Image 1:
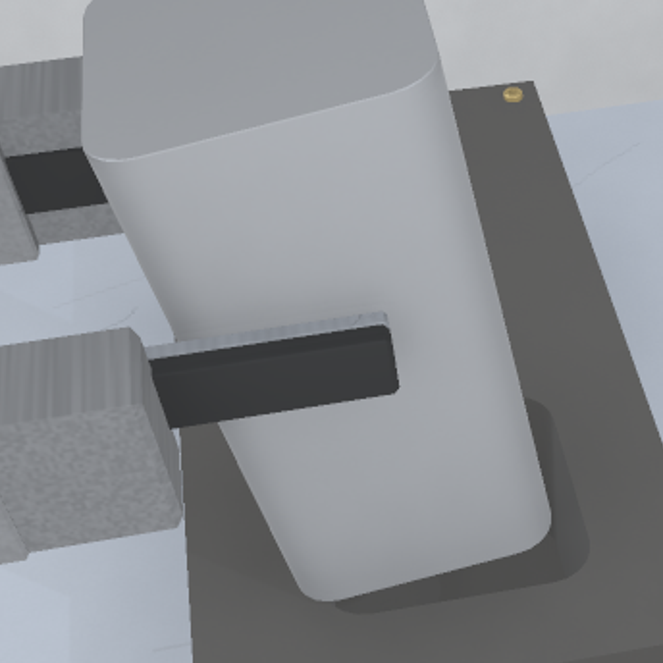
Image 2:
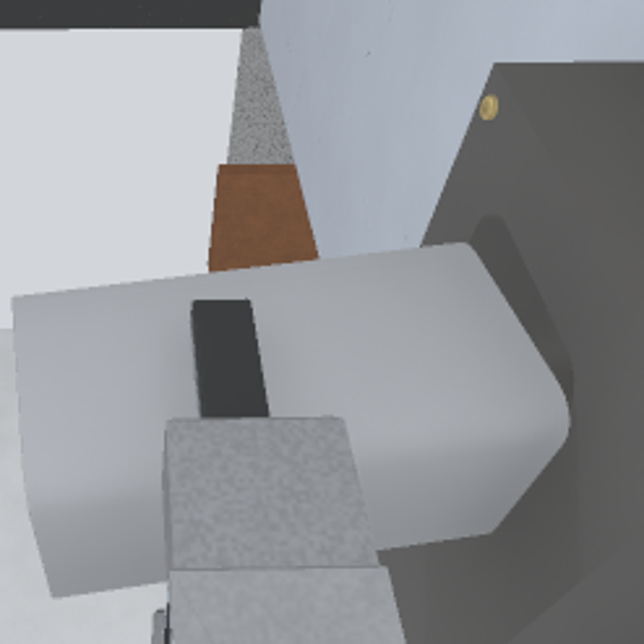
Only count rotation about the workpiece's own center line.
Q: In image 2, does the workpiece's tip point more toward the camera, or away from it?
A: away
